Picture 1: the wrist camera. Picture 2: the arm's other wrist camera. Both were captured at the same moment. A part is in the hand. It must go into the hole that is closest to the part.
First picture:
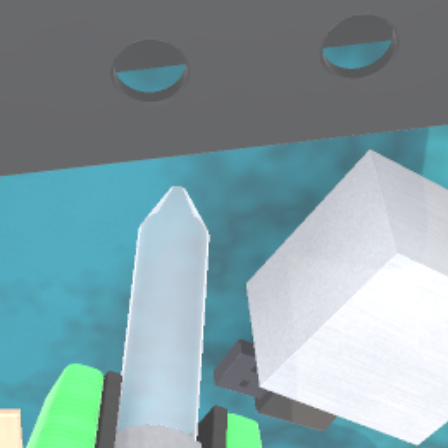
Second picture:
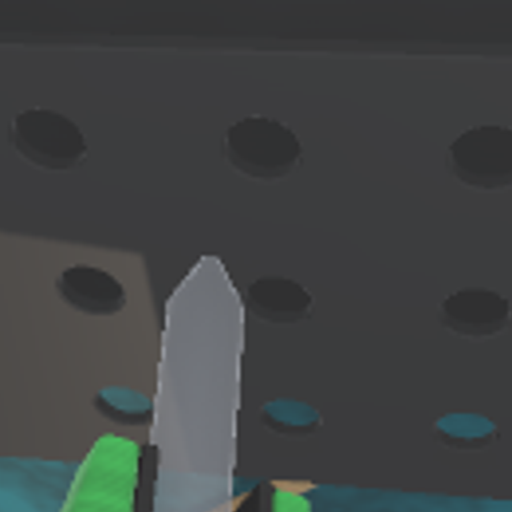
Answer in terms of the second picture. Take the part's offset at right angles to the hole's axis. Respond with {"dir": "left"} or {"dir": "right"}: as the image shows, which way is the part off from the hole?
{"dir": "left"}
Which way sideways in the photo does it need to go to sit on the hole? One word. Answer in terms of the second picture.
right
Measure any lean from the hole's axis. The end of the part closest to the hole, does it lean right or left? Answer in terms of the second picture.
It leans left.
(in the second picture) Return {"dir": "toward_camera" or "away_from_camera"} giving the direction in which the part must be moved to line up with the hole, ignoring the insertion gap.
{"dir": "away_from_camera"}
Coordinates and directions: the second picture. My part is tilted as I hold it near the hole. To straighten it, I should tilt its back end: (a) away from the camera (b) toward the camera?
a
